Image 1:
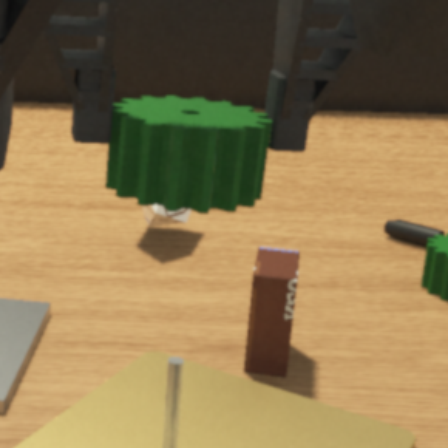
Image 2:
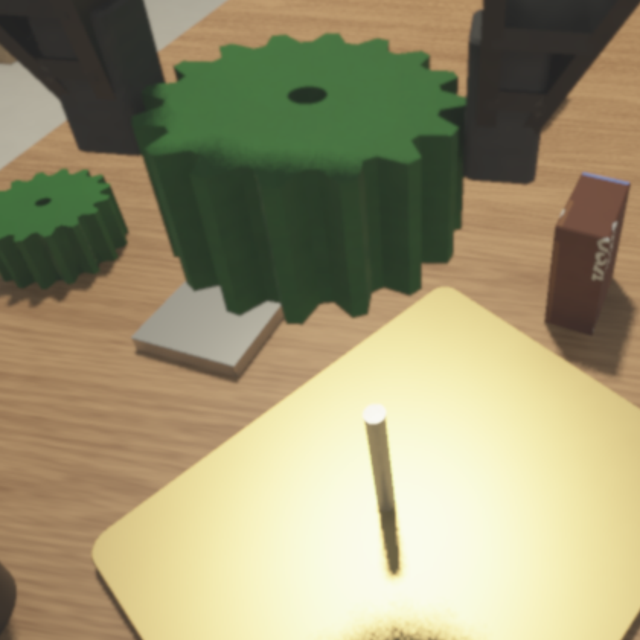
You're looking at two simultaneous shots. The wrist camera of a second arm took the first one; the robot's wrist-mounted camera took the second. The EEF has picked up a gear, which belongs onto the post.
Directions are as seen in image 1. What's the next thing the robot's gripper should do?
Swing the gear's tail end 2° to the left, pivoting on its lower end. Shift the gear 1.7 mm to the right and 5.4 mm further from the camera. Then slide it straight on.
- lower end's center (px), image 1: (182, 189)
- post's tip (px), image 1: (175, 360)
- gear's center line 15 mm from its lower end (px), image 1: (187, 139)
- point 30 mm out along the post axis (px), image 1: (182, 273)
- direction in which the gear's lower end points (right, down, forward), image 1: [-0.05, 0.94, 0.33]
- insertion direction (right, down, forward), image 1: [-0.02, 0.94, 0.33]
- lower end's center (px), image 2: (322, 221)
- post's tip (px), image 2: (374, 413)
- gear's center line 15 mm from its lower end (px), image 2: (313, 142)
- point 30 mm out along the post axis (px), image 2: (361, 320)
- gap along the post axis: 58.6 mm
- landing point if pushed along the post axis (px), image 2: (357, 432)
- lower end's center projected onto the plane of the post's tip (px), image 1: (170, 367)
